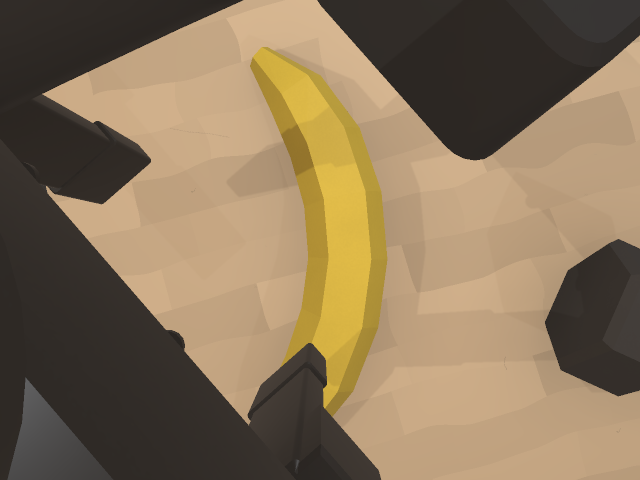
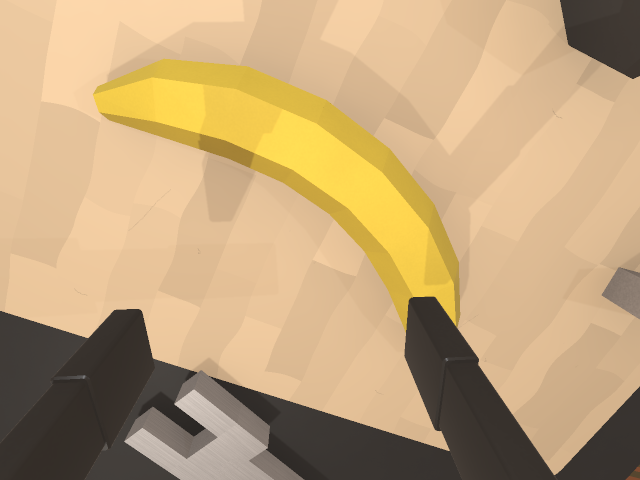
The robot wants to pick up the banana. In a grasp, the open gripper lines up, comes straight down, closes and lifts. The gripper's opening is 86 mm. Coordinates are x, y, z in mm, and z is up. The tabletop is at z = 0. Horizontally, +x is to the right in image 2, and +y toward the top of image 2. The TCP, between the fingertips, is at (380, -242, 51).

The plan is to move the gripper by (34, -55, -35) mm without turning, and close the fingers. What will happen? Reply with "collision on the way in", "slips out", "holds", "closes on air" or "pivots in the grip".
closes on air

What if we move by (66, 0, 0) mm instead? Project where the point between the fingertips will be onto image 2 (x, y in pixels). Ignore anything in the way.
(471, 328)
